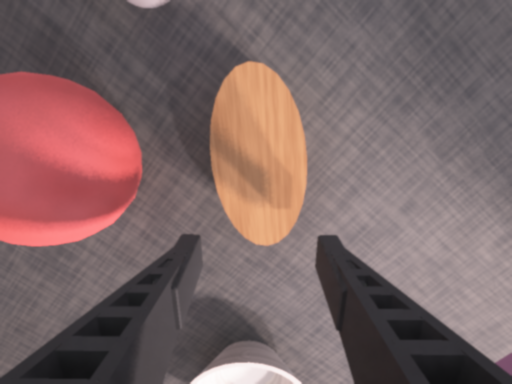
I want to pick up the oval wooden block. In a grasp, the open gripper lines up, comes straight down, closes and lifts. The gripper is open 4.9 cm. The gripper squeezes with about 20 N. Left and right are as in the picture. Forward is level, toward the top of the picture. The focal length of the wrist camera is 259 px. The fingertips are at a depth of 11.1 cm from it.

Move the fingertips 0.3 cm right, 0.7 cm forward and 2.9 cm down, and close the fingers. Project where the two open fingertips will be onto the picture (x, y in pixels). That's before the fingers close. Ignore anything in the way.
[218, 209] and [311, 209]

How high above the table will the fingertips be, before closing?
2.3 cm

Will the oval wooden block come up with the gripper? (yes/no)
yes
